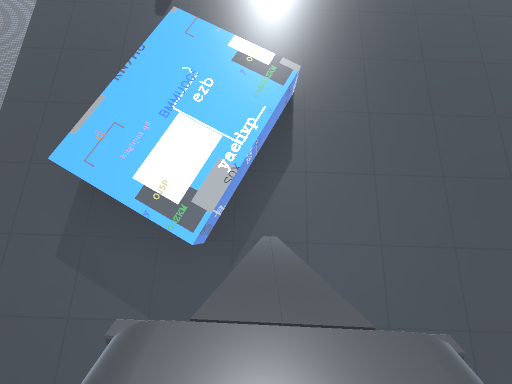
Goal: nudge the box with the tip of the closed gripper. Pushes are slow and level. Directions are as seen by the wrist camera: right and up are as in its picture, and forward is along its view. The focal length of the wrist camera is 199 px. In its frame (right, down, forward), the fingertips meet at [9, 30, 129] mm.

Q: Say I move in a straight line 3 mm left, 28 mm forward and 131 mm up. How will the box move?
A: It slides, and turns counterclockwise by about 20° (seen from above).
